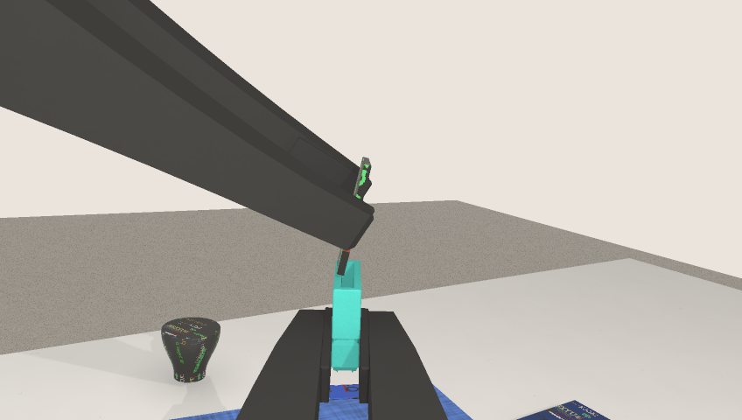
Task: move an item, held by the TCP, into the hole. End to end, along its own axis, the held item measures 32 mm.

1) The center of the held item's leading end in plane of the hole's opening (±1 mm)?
Yes
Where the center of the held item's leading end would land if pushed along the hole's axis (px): (340, 267)
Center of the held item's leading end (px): (341, 264)
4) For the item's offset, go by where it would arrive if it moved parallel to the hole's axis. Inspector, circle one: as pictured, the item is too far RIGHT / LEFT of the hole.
Left
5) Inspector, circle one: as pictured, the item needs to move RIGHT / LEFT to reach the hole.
Right
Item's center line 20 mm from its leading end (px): (357, 200)
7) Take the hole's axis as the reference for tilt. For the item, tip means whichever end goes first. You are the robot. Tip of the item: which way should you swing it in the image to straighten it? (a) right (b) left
a
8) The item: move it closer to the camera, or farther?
Closer
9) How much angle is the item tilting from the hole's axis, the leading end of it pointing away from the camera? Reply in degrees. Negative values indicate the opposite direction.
-1
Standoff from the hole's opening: 1.0 mm
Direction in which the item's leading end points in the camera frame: [-0.24, 0.96, 0.16]
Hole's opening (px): (347, 273)
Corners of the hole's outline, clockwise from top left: (342, 261), (353, 261), (353, 287), (340, 287)
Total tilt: 12°
